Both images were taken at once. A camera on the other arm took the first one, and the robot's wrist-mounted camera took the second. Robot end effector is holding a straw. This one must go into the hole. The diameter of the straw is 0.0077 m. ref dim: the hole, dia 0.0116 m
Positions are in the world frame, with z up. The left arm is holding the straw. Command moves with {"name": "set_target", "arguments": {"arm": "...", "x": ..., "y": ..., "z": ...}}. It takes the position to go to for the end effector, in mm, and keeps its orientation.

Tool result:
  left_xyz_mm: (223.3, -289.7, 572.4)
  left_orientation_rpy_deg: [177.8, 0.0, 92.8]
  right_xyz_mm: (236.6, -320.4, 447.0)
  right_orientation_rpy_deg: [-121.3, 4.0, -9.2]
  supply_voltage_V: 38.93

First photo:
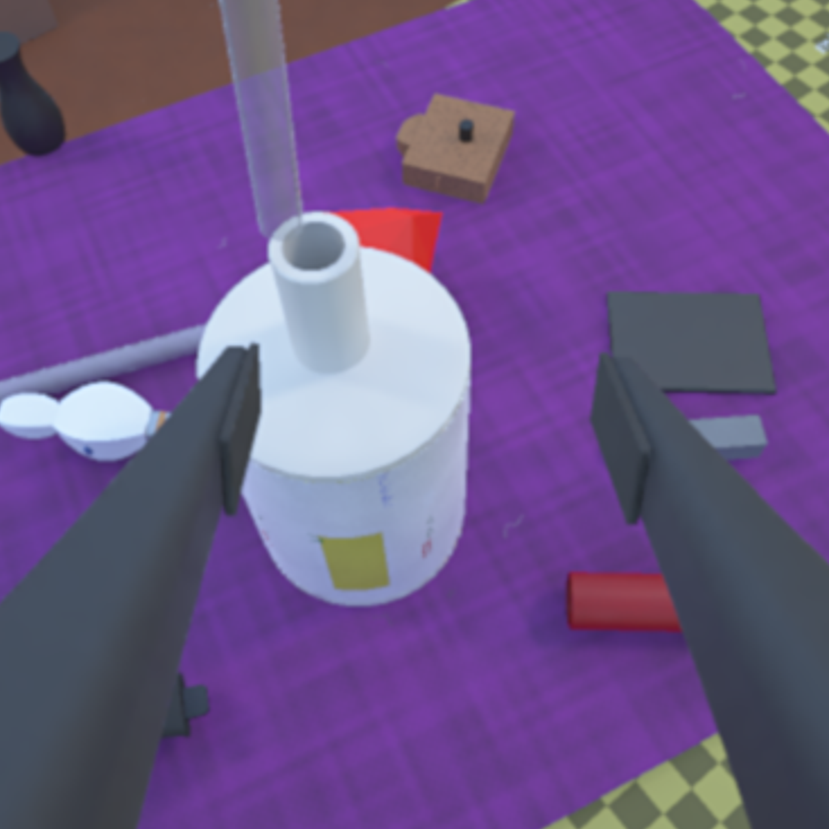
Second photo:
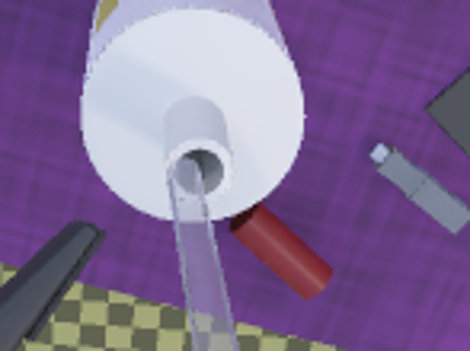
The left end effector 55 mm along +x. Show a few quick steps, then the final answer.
Now at (223.3, -289.7, 572.4)
Move by (55.0, 0.0, 0.0)
x: 223.3 + 55.0 = 278.3
y: -289.7 + 0.0 = -289.7
z: 572.4 + 0.0 = 572.4
=> {"name": "set_target", "arguments": {"arm": "left", "x": 278.3, "y": -289.7, "z": 572.4}}
